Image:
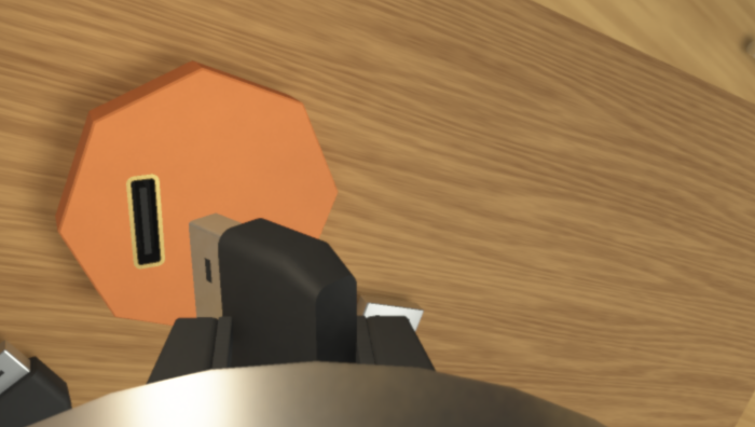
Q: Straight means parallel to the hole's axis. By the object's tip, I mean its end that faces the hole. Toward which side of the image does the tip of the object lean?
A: Left
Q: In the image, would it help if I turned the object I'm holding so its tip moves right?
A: Yes
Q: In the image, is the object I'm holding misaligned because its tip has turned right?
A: No
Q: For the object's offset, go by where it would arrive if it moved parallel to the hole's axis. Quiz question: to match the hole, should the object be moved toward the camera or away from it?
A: Away from it
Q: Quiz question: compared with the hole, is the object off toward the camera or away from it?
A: Toward it
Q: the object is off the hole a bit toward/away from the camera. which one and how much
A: toward, 20.4 mm
